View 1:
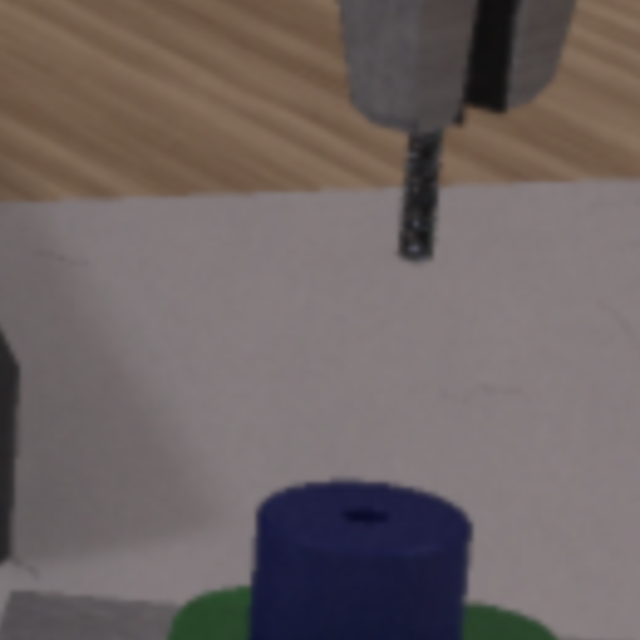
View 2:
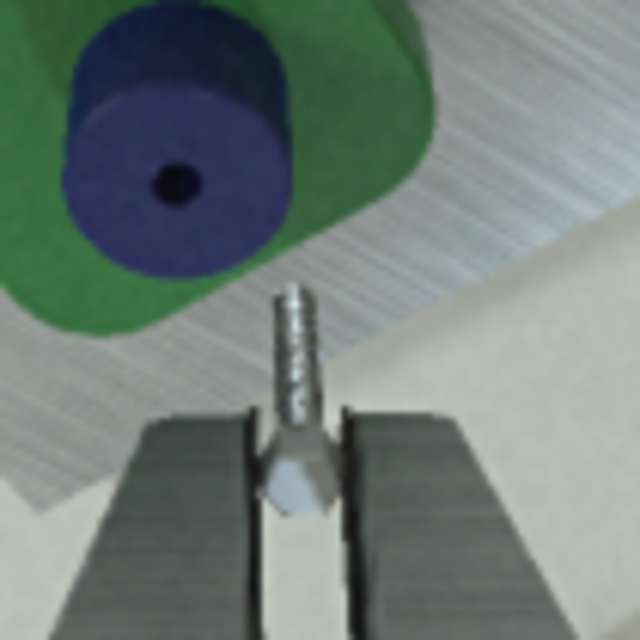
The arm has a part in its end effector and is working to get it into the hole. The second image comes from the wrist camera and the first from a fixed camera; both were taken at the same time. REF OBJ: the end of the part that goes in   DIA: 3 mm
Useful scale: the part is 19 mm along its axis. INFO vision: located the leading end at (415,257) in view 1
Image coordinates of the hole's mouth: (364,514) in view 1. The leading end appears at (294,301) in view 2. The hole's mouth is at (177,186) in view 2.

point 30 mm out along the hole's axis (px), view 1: (394,141)
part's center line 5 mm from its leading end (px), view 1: (420,195)
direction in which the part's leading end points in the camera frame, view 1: [-0.04, 0.92, 0.40]
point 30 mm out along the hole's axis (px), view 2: (171,441)
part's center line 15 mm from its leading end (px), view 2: (300,442)
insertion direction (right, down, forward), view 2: [0.01, -0.62, 0.79]
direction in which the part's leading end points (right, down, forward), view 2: [0.01, -0.62, 0.79]
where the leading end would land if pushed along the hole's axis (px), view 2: (287,152)
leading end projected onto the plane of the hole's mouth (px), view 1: (396,483)

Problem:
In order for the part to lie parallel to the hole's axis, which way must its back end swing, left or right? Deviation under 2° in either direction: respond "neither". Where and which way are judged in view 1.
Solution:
neither

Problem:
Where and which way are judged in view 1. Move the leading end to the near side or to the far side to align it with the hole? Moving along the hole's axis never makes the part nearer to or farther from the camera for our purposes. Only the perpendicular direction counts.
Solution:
near side

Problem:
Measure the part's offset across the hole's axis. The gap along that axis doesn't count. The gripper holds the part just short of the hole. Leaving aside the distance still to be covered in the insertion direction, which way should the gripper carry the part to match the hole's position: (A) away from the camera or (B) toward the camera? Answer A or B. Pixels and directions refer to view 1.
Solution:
B

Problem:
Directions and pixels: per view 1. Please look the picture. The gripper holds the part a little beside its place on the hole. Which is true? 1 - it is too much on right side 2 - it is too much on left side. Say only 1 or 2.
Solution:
1

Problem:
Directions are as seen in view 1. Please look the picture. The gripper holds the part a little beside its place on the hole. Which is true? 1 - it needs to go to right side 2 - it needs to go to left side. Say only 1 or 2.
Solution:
2

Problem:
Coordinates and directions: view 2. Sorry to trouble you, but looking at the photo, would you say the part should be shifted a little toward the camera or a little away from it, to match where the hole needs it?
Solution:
away

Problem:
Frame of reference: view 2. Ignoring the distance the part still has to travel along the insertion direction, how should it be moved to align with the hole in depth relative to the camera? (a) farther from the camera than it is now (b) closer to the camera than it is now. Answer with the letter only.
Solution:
a
